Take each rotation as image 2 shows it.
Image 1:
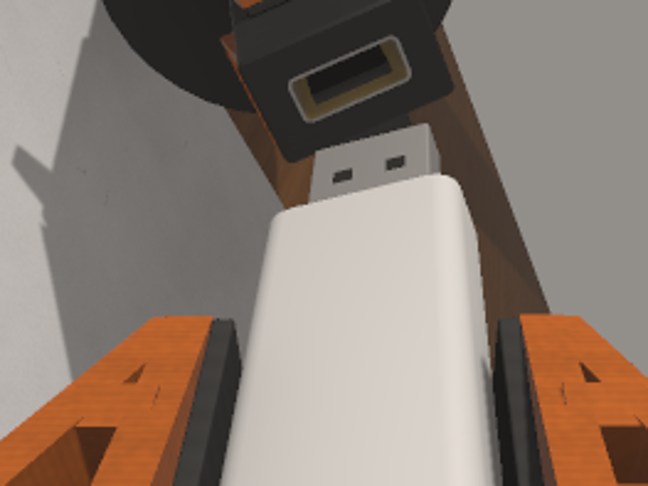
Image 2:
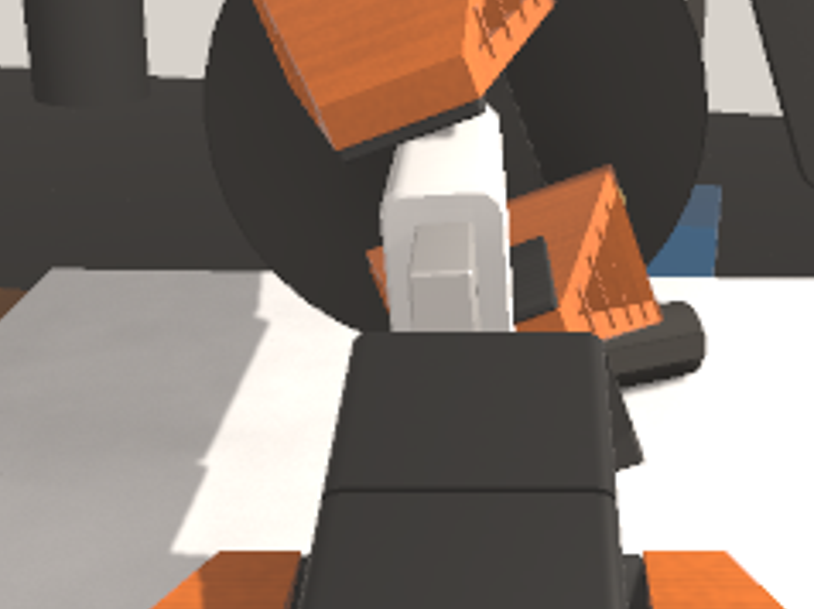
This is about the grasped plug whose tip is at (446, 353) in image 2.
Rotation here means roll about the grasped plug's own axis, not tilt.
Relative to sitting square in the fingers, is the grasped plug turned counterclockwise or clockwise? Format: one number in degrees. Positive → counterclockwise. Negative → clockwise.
-16.9
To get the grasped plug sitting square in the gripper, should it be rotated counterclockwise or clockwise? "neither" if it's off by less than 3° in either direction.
counterclockwise
